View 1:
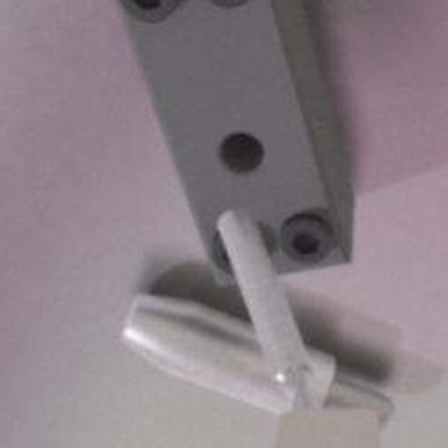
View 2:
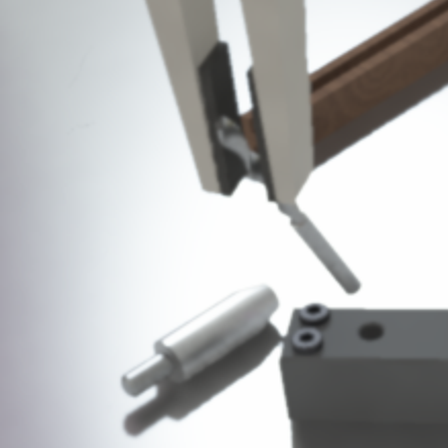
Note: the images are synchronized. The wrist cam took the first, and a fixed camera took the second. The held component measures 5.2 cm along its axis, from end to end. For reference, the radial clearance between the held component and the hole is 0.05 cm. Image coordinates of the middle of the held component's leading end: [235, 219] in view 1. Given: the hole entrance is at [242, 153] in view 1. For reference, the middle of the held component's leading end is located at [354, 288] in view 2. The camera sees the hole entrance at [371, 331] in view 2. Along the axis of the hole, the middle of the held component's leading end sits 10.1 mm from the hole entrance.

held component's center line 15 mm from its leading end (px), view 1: [272, 319]
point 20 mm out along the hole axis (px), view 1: [227, 248]
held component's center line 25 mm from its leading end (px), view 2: [293, 213]
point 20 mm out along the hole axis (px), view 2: [360, 250]
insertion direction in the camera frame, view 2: [0.11, 0.80, 0.59]
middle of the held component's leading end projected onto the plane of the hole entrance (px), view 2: [359, 328]
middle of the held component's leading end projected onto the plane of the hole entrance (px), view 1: [242, 173]
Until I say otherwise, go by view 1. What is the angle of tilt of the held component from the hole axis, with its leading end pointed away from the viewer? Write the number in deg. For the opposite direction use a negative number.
-12
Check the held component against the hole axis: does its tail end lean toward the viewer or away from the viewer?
away
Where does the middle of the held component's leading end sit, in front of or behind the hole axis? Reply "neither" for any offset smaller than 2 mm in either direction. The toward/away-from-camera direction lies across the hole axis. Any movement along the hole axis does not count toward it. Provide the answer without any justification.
behind
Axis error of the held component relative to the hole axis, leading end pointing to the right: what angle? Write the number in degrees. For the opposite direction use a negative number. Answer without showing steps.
-22
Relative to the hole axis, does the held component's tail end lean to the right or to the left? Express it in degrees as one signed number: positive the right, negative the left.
22
